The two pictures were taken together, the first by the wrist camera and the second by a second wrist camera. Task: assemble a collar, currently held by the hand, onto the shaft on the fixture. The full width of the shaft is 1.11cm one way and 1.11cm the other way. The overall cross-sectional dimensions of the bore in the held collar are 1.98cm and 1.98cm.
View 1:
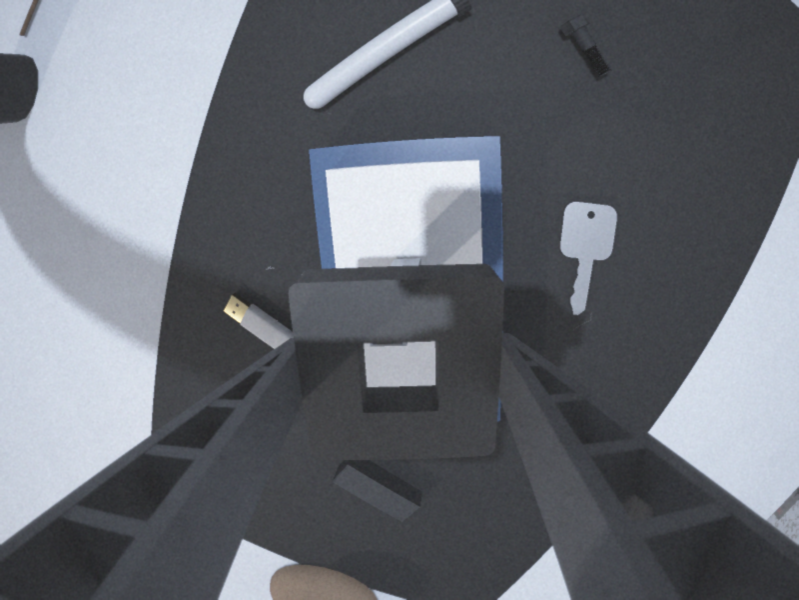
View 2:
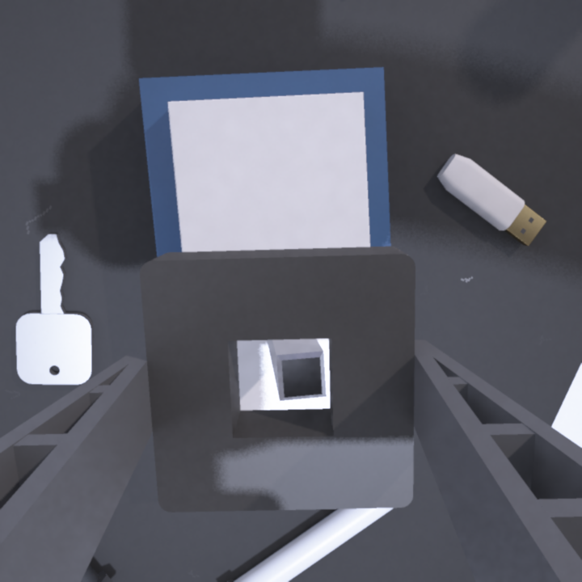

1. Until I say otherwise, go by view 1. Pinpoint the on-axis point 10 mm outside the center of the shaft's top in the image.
(380,345)

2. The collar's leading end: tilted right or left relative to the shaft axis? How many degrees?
left, 5°

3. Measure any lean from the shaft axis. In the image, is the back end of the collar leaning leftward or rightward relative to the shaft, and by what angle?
Rightward, 5°

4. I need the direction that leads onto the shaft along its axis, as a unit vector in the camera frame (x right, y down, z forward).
[0.10, -0.34, 0.94]

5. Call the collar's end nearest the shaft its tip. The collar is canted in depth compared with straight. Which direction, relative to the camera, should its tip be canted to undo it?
Toward the camera

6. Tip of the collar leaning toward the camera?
No

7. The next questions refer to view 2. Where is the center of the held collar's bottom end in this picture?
(283,366)

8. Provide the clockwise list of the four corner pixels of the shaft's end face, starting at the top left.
(281,360), (320,357), (322,394), (284,397)

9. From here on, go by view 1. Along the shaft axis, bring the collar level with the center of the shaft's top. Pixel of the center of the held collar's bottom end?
(402,345)

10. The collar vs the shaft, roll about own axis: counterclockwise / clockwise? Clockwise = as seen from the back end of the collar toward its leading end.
clockwise

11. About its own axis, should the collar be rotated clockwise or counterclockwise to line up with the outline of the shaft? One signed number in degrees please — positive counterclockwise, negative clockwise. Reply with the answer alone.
2

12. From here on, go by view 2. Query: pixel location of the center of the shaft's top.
(302,377)

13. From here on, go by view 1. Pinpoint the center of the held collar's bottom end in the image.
(399,355)

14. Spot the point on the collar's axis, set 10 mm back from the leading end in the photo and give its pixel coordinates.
(399,371)

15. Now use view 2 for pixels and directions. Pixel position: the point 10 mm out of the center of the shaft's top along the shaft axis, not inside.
(307,390)

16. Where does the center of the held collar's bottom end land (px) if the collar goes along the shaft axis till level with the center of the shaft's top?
(281,358)

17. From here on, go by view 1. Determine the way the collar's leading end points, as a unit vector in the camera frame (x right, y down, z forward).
[-0.01, -0.30, 0.95]

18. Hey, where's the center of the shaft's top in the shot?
(386,330)

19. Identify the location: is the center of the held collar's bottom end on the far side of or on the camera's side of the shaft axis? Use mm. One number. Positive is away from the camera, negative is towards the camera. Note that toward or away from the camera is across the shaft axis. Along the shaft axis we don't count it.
3

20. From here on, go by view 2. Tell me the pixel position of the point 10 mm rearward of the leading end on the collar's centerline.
(282,381)

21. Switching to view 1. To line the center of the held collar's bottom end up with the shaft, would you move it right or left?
left

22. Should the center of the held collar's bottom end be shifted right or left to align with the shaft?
left

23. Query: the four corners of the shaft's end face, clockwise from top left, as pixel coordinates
(369,316), (400,315), (402,344), (372,344)

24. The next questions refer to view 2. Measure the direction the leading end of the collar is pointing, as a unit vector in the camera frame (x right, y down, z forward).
[0.01, -0.19, 0.98]
